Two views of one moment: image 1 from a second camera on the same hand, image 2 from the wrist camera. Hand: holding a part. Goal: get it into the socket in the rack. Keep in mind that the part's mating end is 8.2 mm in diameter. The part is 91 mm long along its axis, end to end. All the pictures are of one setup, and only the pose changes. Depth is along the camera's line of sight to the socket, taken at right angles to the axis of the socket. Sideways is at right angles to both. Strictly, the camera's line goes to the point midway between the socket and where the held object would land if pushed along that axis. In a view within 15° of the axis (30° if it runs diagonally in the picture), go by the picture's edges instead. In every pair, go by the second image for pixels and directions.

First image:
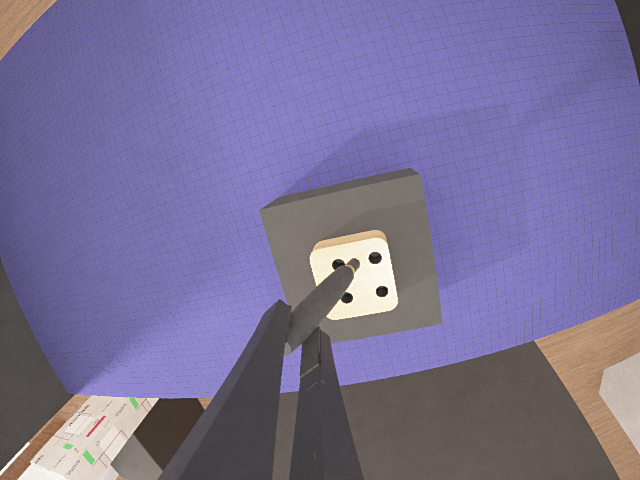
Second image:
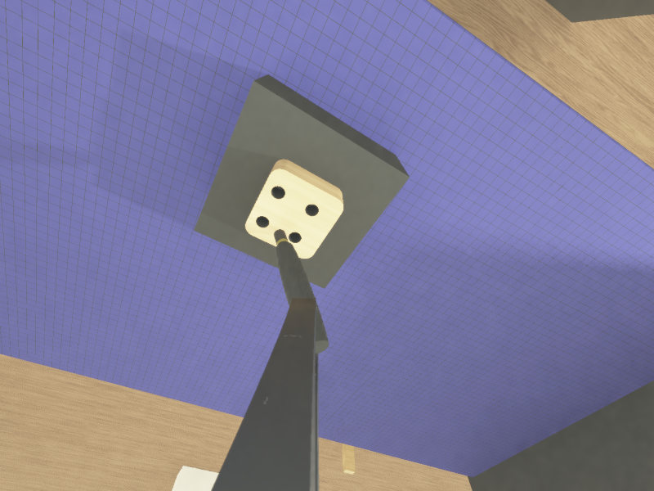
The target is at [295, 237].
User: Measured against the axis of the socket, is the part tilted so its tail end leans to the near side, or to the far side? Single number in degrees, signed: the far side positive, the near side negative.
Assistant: 4
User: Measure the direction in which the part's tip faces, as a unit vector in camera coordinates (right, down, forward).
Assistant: [-0.31, -0.64, 0.70]

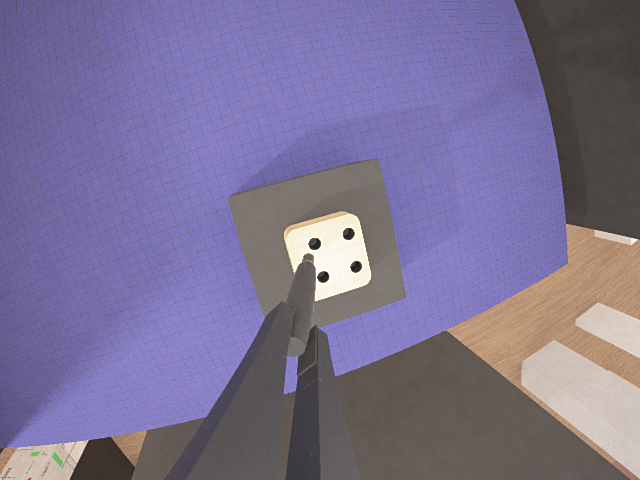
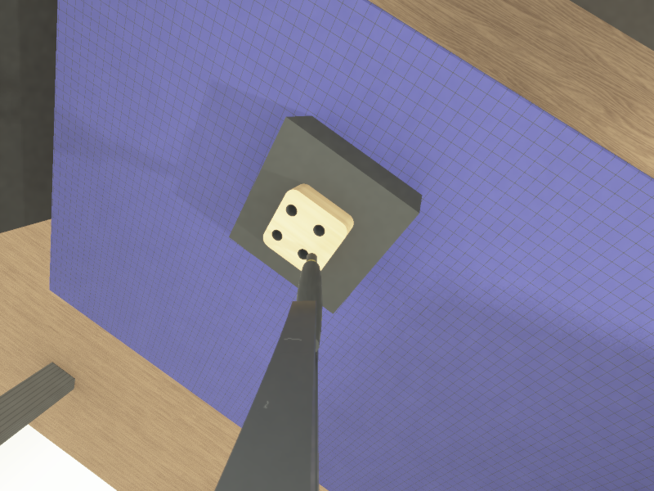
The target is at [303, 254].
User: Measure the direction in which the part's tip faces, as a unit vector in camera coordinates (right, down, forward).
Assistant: [-0.02, -0.43, 0.90]

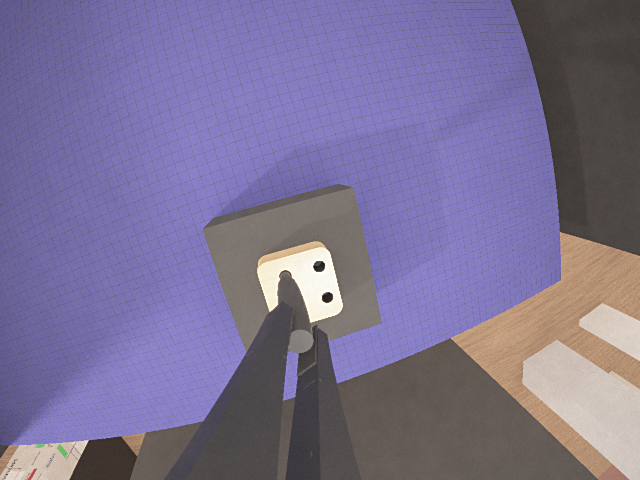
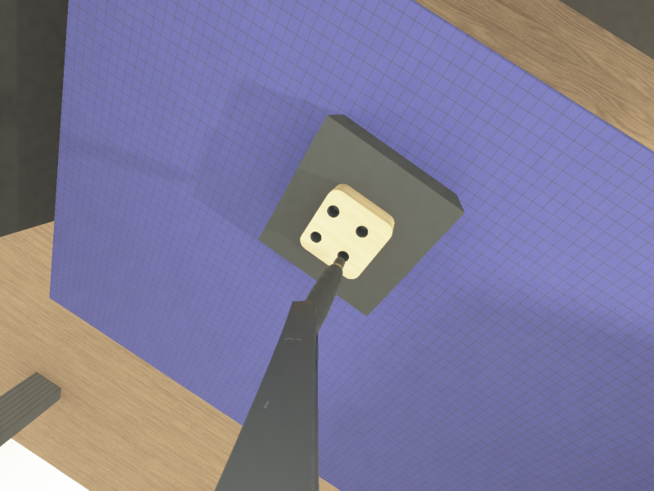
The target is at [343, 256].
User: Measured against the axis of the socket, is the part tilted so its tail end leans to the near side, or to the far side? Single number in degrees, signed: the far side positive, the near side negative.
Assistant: 0
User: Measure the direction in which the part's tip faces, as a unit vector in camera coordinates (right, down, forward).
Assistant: [0.27, -0.39, 0.88]
